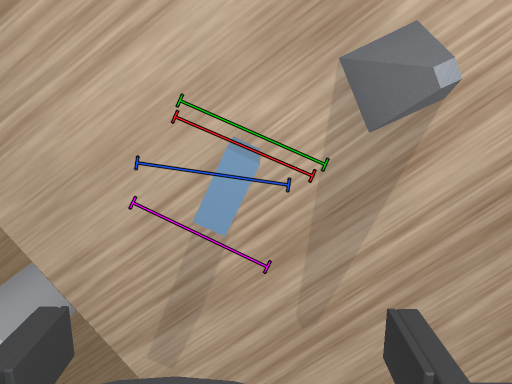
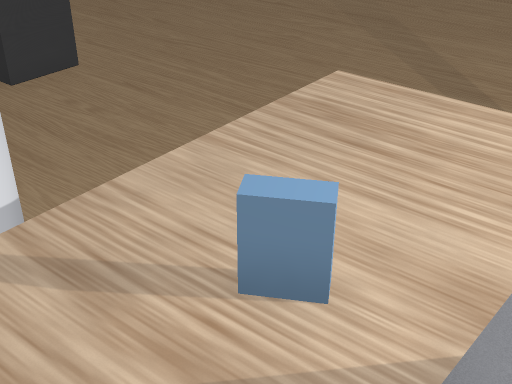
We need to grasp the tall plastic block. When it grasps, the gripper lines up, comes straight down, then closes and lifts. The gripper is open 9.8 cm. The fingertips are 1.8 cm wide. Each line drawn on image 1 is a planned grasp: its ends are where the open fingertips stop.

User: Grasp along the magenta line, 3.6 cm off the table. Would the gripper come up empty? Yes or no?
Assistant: Yes
